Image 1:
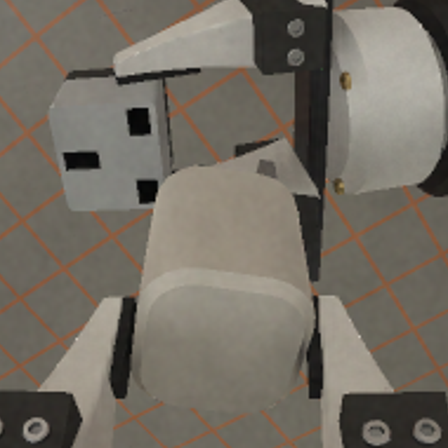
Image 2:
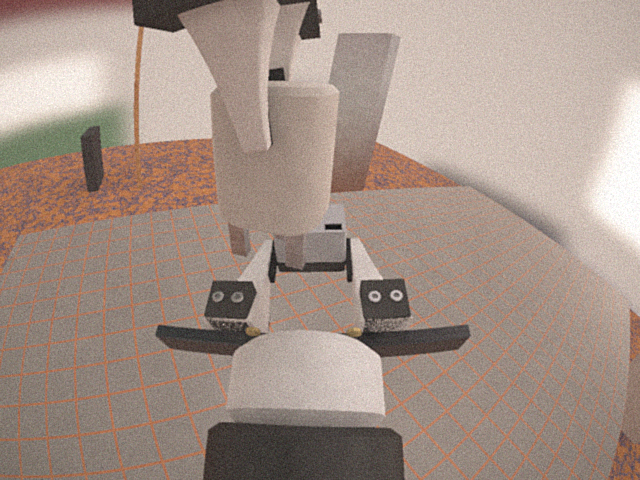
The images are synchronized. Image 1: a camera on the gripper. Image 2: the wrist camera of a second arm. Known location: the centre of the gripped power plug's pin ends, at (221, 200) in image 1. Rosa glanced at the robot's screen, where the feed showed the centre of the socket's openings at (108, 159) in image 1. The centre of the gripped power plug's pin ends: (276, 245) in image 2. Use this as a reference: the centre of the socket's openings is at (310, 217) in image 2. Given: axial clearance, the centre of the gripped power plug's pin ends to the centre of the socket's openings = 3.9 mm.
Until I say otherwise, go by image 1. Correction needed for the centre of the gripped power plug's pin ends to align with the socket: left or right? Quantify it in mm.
32 mm left
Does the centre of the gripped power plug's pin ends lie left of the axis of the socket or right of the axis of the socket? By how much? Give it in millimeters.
32 mm right
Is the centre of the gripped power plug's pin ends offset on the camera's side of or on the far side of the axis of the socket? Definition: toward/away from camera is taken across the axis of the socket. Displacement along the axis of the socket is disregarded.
far side
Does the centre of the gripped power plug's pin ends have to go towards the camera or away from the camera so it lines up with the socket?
towards
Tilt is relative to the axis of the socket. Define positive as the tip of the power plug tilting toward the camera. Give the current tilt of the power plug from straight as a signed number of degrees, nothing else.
-6.1
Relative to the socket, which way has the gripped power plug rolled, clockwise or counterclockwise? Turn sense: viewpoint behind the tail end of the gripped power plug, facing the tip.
clockwise
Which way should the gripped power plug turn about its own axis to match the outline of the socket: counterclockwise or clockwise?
counterclockwise
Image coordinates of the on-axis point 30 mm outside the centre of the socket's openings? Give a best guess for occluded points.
(88, 227)
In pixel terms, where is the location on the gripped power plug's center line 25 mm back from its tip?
(220, 251)
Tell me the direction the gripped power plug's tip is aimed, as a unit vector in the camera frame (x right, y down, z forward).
[-0.02, -0.60, 0.80]
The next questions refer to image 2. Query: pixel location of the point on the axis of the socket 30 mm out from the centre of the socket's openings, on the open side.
(307, 158)
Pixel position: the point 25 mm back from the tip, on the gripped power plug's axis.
(275, 187)
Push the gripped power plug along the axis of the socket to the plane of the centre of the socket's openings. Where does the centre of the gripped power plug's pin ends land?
(277, 253)
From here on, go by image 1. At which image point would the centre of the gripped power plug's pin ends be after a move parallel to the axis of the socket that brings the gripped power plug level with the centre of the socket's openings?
(221, 191)
